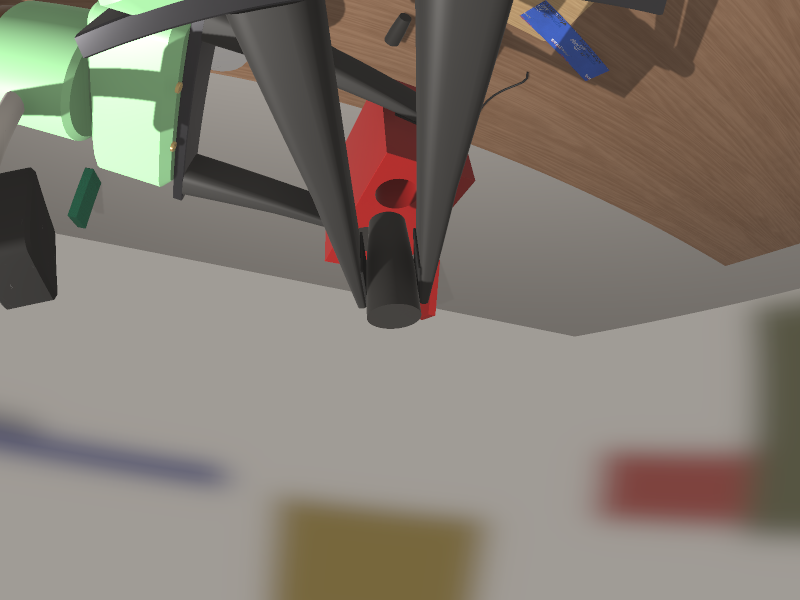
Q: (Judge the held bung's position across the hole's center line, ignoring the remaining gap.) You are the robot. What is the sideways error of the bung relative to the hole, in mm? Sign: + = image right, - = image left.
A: -4.7 mm
